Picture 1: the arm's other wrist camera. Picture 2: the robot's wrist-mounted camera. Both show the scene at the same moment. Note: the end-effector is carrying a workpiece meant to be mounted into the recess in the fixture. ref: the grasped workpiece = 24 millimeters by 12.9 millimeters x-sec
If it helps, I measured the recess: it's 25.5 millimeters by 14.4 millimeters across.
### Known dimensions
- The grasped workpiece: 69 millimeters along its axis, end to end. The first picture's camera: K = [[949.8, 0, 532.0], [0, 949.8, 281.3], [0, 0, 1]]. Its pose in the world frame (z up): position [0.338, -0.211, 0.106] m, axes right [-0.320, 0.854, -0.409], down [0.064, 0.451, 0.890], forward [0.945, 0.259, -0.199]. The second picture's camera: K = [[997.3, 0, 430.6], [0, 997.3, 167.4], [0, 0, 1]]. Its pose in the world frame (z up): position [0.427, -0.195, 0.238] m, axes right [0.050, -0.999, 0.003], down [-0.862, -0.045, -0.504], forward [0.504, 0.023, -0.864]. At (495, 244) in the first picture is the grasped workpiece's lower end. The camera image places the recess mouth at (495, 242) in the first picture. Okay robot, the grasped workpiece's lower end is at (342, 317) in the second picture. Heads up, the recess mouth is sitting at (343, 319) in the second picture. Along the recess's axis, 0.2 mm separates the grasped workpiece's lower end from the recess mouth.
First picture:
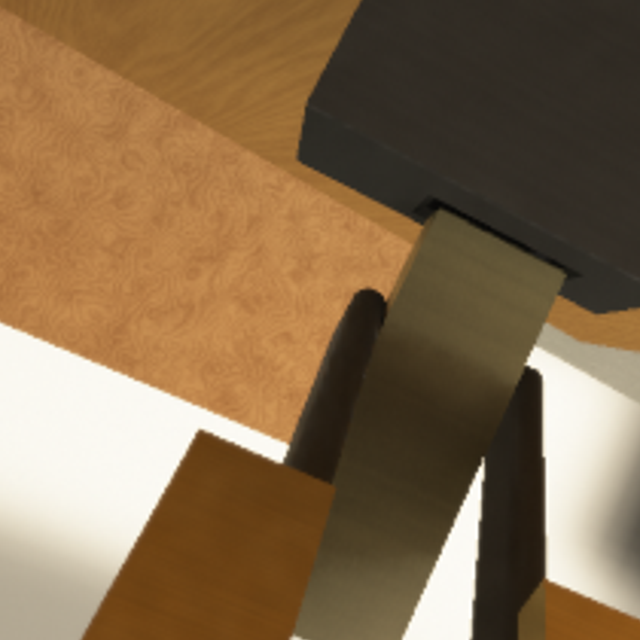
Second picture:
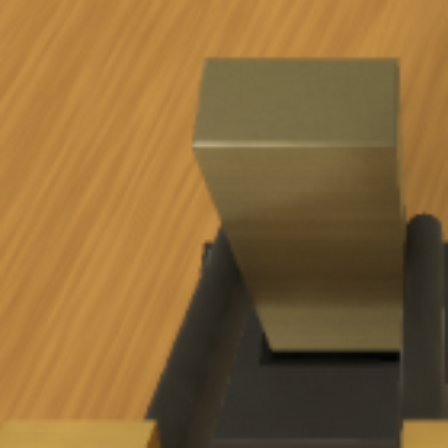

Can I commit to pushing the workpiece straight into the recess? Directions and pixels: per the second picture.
Yes. It's lined up and straight, so slide it straight in.
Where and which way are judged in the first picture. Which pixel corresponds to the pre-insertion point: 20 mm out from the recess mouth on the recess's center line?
(445, 348)
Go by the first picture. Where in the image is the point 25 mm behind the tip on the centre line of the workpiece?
(433, 377)
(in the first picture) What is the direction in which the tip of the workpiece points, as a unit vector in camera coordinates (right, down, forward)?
[0.41, -0.89, 0.20]
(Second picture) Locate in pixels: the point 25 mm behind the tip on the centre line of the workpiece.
(329, 257)
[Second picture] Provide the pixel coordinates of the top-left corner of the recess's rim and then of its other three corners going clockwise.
(275, 281), (414, 282), (414, 357), (269, 357)
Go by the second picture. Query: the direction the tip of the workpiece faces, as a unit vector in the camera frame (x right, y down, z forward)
[0.00, 0.50, 0.86]
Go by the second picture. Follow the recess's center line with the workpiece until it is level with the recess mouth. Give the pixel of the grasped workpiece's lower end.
(342, 317)
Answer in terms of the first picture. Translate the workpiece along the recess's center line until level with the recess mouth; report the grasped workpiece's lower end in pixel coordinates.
(496, 243)
